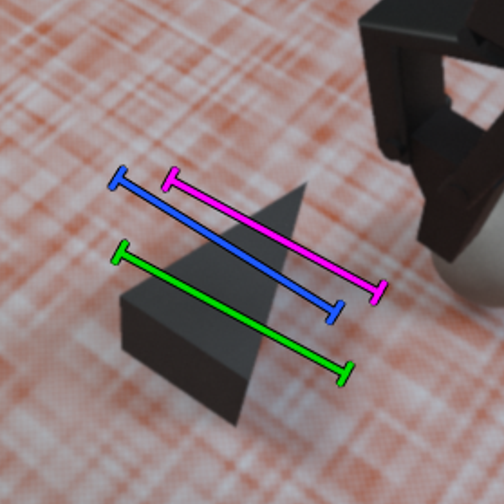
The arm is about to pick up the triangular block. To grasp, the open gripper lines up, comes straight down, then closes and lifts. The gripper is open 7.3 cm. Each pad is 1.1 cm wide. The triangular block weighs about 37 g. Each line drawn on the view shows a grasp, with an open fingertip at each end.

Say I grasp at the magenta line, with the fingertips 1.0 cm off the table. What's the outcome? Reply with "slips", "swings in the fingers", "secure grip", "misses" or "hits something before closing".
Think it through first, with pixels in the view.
Open fingertips: [170, 179] and [378, 292]
Way in: clear.
The fingers overlap it by 2.3 cm from their tips.
Width at the pads: 0.7 cm
Once gripped, the pads press on it about 20° from head-on.
Weight: about 37 g
Center of mass: [222, 310], 3.4 cm horizontally from the middle of where it's gripped
The pads can hold that.
Answer: secure grip
